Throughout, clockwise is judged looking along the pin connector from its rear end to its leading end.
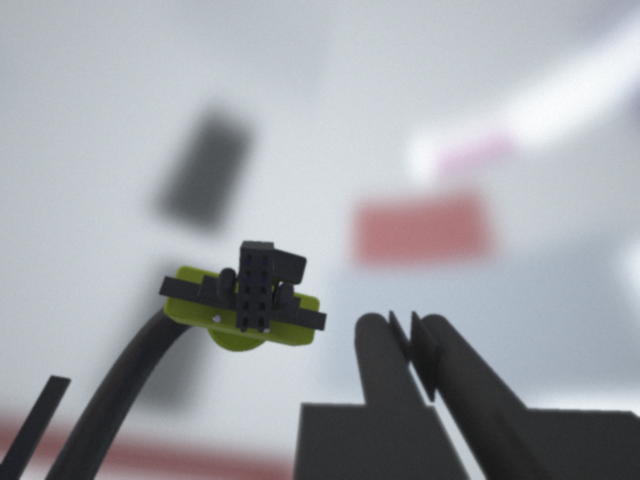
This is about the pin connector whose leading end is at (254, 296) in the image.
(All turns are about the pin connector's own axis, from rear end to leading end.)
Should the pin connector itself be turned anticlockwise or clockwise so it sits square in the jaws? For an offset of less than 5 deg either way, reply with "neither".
anticlockwise

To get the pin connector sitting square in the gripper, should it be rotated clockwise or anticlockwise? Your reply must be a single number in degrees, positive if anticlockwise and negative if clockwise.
11.9

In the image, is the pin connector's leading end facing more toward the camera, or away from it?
toward
